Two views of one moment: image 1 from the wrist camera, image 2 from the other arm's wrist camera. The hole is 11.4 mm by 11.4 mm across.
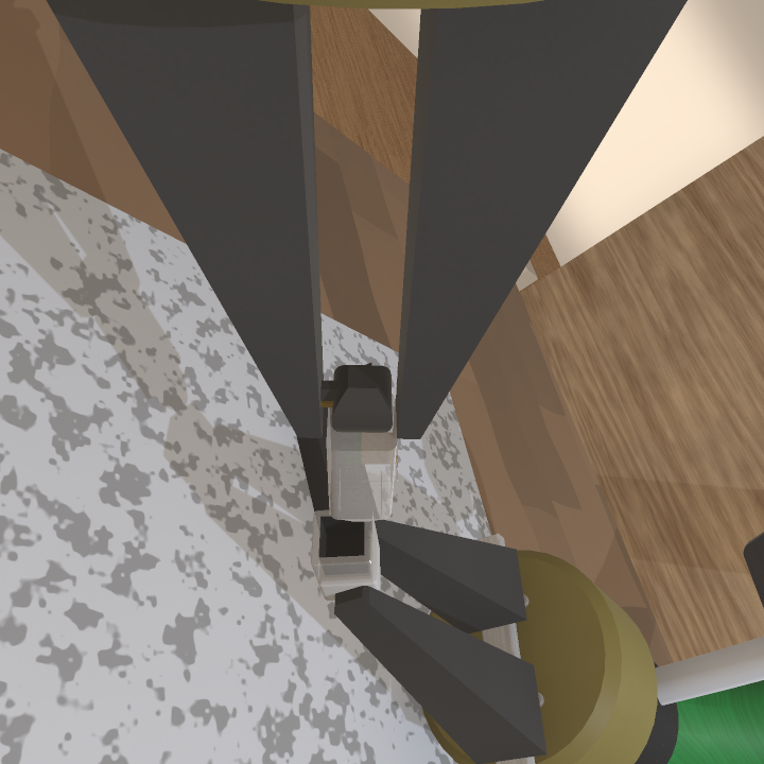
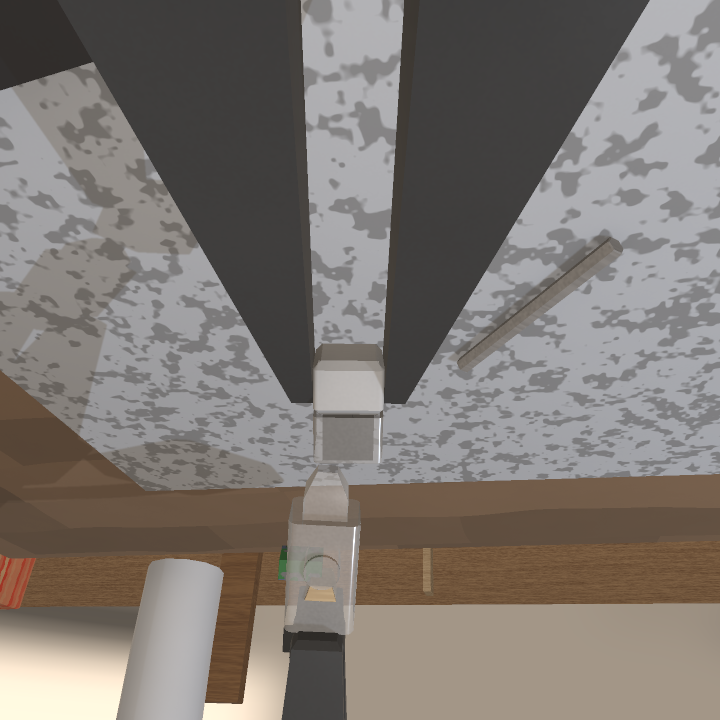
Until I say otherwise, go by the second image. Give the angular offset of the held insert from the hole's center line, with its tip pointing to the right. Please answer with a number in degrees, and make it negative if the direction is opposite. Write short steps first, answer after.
Tip at (327, 468)
30 mm back along its center line: (321, 587)
If it were straight, that would be at (328, 578)
The difference has a component of 6.4 px to the left
At about 4.15 px/mm, that's 6.4 / 4.15 = 1.5 mm
Its tail end leans asin(1.5 / 30) = 3° that way, so its tip points to the right
So: 3
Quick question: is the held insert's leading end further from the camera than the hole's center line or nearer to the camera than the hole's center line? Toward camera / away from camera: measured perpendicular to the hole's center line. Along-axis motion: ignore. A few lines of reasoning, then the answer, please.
The second image: tip at (327, 468), hole at (347, 449)
The first image: tip at (360, 513), hole at (342, 535)
Let g be the gap along the axis, d the offset away from the second image's camera, and s the offset to the right in the second image
s ≈ -4.6 mm
In the second image it looks 4.5 mm out along the axis: 0.89 g - 0.45 d - 0.01 s = 4.5
In the first image it looks 5.9 mm across the axis (right is positive): -0.96 d - 0.29 s = 5.9
Solving: g = 2.6 mm, d = -4.8 mm
So: nearer
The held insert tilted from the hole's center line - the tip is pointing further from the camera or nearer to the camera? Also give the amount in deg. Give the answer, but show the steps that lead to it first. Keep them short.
Tip at (327, 468)
30 mm back along its center line: (321, 587)
If it were straight, that would be at (328, 578)
The difference has a component of 9.5 px nearer to the camera
At about 2.71 px/mm, that's 9.5 / 2.71 = 3.5 mm
Its tail end leans asin(3.5 / 30) = 7° that way, so its tip points further from the camera
So: further, 7°
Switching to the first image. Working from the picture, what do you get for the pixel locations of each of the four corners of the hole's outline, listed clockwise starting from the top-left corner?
(320, 516), (364, 514), (364, 555), (318, 557)
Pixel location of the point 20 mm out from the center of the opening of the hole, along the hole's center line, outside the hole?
(330, 495)
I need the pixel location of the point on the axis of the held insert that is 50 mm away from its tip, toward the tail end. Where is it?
(362, 380)
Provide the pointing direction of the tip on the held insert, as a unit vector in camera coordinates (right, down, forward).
[-0.03, 0.67, 0.74]
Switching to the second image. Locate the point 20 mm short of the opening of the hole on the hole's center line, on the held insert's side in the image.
(347, 522)
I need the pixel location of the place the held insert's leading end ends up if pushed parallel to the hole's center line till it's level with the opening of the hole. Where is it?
(327, 458)
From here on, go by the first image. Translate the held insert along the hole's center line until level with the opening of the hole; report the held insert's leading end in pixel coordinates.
(361, 518)
